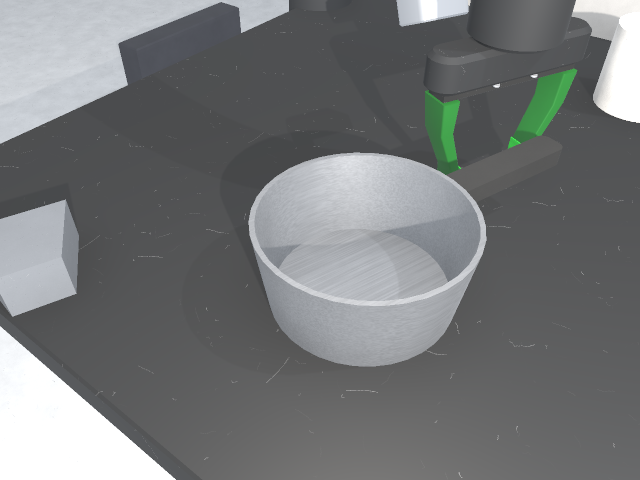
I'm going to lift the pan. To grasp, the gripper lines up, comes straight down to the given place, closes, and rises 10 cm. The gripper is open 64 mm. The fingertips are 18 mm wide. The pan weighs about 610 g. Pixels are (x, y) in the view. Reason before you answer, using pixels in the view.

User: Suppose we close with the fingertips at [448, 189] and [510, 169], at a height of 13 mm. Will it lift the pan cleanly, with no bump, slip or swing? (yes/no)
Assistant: Way in: clear.
Between the pads: nothing. They close 15 mm to the side of it.
Answer: no
